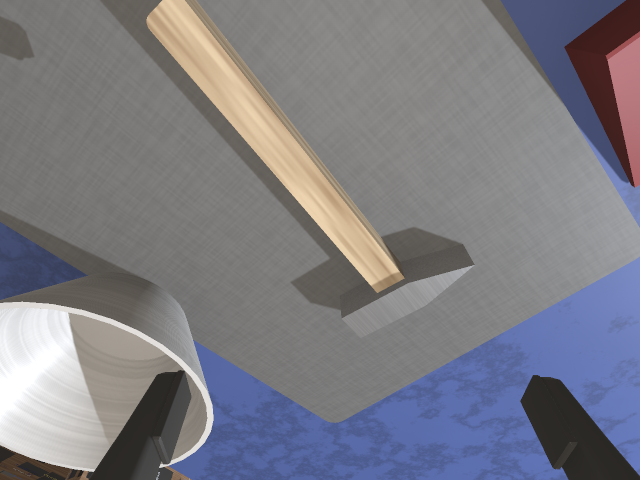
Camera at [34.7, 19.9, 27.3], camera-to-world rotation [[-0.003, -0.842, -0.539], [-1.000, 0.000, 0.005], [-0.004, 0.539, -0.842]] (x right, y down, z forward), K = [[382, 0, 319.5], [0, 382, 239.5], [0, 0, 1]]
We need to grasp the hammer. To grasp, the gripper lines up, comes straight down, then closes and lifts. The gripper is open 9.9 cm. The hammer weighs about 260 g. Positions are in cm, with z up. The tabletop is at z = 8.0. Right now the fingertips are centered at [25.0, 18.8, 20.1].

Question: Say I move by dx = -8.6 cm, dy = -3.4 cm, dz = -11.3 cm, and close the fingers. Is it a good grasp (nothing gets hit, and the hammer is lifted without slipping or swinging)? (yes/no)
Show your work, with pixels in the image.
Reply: Open fingertips: [314, 319] and [462, 321]
Their height above the table: 0.8 cm
Way in: clear.
The fingers overlap it by 1.4 cm from their tips.
They meet a corner or a slope.
That's too steep for friction to hold.
Answer: no

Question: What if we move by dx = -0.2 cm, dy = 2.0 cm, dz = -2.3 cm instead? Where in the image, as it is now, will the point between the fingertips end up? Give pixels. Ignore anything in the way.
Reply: [294, 331]

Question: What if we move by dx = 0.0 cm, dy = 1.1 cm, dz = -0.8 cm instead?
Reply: [320, 362]

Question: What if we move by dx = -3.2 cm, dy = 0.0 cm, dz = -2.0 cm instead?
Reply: [349, 393]

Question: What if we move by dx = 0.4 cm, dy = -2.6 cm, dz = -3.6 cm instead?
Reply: [421, 294]
